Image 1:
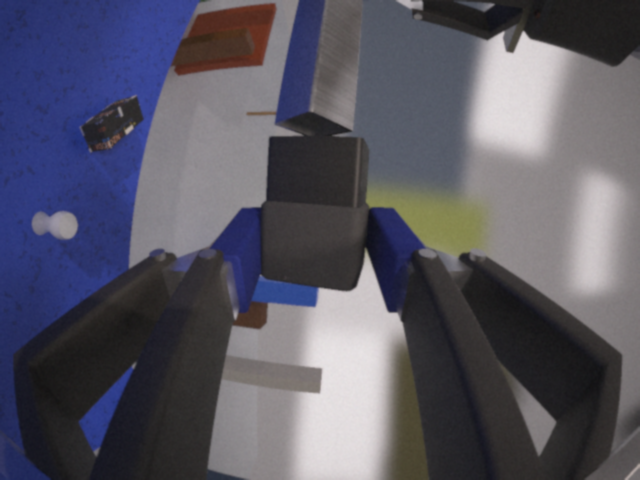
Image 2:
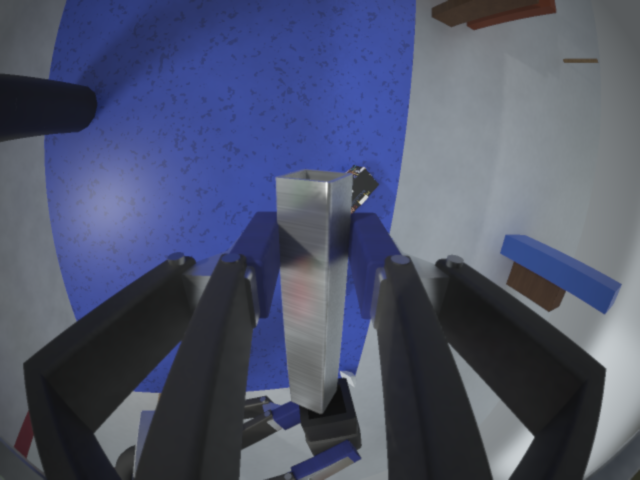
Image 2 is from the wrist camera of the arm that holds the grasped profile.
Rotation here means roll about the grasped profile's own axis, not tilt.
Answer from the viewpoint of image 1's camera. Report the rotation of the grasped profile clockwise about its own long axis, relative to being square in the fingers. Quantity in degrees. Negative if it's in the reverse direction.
-27
